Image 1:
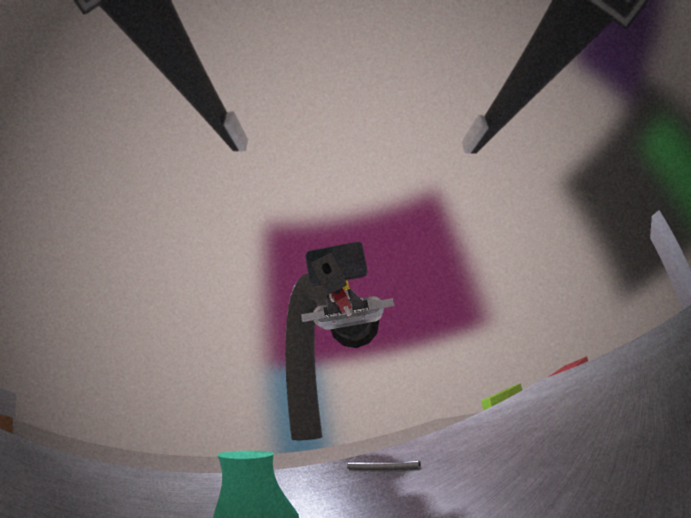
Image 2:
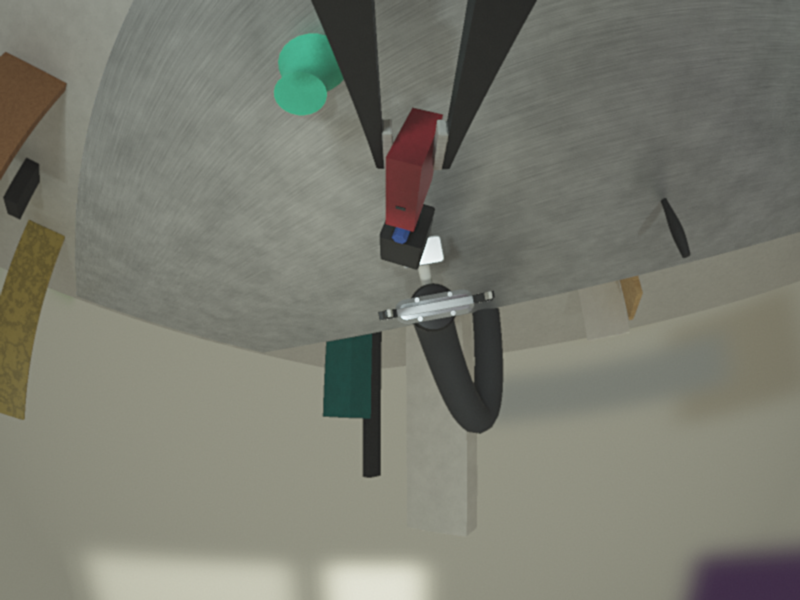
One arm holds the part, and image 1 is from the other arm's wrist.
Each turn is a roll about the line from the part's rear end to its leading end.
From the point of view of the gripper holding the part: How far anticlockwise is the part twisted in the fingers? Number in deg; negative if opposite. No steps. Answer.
-18
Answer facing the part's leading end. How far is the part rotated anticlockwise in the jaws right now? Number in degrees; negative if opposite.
18
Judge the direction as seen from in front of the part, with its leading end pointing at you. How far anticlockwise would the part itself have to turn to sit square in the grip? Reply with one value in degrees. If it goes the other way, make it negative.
-18
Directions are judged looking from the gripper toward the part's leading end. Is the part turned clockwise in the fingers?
Yes
